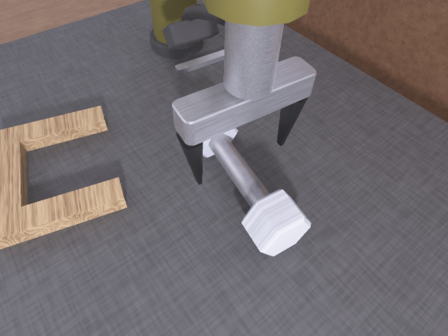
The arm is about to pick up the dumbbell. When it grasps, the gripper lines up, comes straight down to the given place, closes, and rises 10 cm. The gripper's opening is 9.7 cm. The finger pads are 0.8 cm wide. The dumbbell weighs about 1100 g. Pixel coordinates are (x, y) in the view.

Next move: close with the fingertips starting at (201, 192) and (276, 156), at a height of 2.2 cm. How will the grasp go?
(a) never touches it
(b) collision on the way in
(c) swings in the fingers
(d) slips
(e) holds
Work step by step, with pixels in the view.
Way in: clear.
The fingers overlap it by 1.6 cm from their tips.
Width at the pads: 2.3 cm
Once gripped, the pads press on it head-on.
Weight: about 1100 g
Center of mass: (239, 171), 0.1 cm horizontally from the middle of where it's gripped
The pads can hold that.
Answer: e
